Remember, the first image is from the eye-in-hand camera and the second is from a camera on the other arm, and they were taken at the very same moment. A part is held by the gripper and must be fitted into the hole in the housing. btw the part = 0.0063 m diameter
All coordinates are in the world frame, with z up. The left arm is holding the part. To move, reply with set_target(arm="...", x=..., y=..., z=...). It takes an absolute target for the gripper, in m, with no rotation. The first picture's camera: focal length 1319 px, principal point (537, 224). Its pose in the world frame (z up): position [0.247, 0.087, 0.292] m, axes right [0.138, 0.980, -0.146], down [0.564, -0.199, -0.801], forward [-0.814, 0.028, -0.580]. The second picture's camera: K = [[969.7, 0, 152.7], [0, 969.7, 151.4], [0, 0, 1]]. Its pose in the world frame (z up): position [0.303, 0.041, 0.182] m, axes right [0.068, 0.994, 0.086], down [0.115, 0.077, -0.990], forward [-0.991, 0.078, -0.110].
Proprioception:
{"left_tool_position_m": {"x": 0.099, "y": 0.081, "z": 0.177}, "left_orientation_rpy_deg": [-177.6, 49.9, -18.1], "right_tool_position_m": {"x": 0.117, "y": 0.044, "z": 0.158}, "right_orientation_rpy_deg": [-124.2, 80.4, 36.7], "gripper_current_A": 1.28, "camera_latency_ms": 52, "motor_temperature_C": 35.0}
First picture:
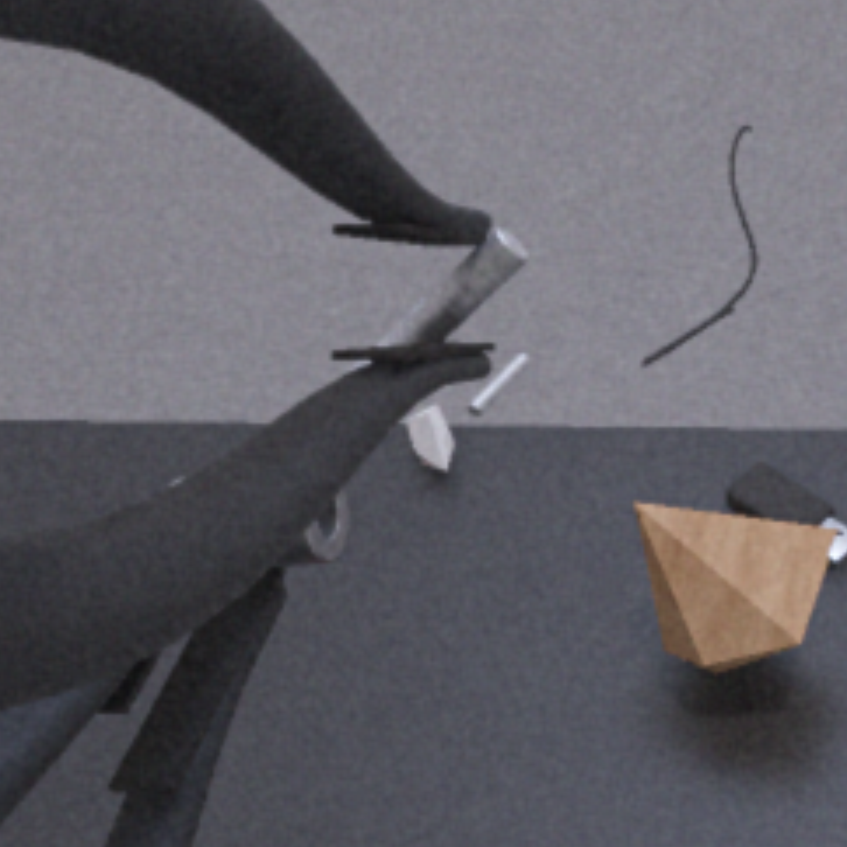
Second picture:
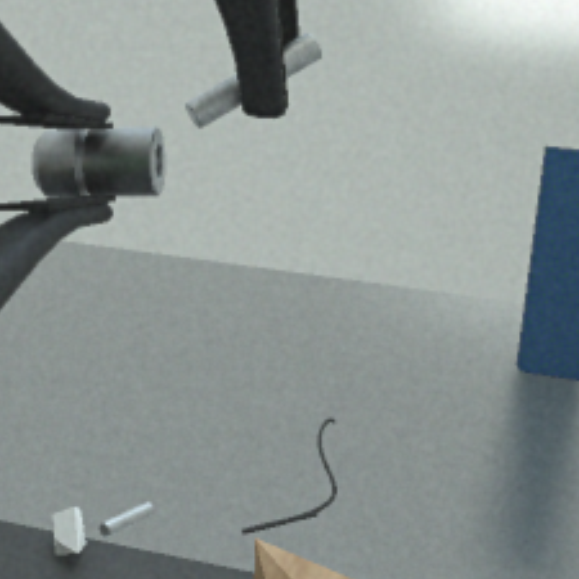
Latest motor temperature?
35.0 C
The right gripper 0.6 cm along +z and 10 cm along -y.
set_target(arm="right", x=0.117, y=-0.056, z=0.164)
